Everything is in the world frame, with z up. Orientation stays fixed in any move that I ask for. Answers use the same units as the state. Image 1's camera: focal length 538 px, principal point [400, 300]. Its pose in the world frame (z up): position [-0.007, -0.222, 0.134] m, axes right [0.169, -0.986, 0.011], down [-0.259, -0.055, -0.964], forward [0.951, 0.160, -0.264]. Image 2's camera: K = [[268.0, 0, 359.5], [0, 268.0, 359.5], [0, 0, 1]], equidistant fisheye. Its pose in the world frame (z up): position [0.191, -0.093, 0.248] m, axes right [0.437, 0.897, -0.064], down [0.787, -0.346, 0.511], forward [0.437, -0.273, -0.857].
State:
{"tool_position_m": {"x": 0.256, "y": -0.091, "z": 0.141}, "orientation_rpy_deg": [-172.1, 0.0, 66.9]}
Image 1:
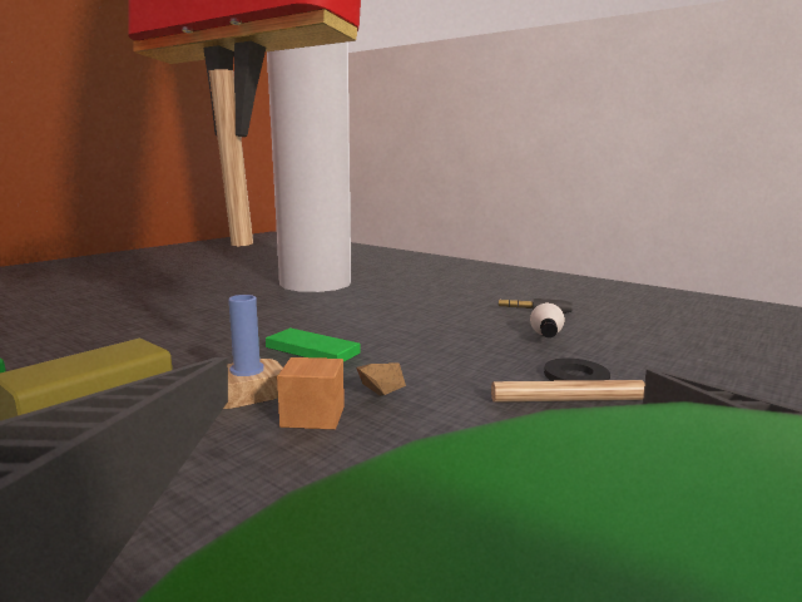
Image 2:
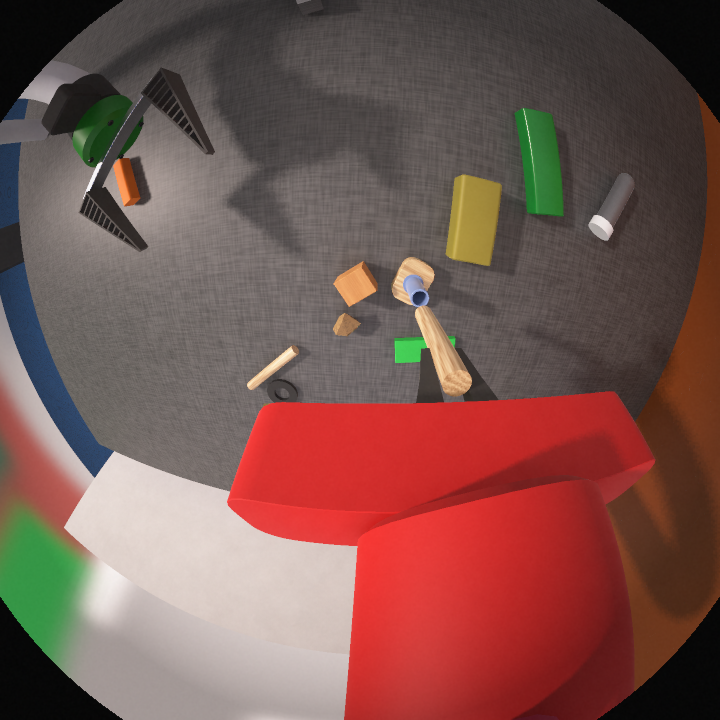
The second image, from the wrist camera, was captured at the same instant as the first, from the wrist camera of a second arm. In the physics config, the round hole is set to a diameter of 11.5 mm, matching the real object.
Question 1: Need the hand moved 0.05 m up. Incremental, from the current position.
{"x": 0.000, "y": 0.000, "z": 0.050}
